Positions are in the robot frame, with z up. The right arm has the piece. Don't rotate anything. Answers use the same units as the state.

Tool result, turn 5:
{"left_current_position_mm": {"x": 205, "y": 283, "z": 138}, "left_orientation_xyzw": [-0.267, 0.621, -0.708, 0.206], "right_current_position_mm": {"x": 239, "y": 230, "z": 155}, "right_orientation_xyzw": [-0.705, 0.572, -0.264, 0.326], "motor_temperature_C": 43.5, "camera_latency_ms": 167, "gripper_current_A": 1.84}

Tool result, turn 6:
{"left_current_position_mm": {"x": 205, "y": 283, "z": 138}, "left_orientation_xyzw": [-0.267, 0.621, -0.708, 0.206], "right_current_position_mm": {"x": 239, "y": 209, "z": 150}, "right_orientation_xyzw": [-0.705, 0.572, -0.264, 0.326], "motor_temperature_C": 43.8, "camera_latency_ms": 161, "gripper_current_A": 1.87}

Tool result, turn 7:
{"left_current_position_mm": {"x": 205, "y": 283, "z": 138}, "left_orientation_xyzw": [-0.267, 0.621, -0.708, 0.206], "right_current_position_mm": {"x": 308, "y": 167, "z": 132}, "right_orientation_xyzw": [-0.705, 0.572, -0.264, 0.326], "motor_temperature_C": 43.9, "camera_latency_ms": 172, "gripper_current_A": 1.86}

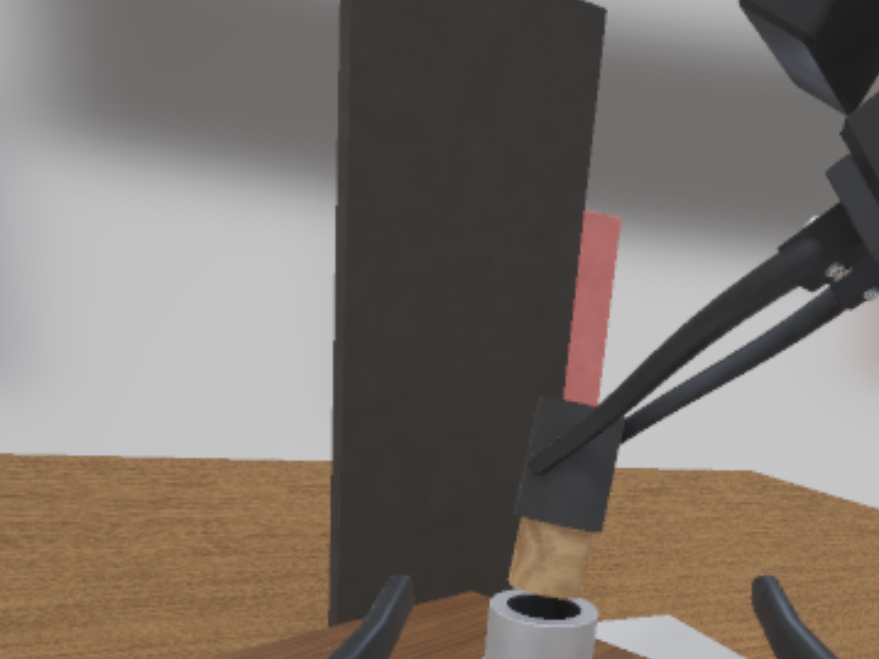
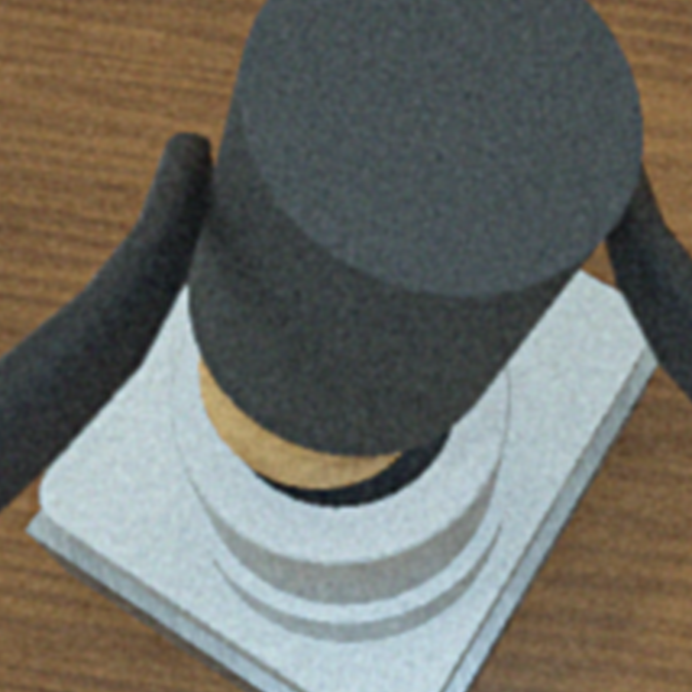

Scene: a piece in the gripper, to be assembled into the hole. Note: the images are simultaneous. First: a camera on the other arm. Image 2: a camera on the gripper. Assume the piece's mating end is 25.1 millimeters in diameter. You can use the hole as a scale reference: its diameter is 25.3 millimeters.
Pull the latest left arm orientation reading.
[-0.267, 0.621, -0.708, 0.206]
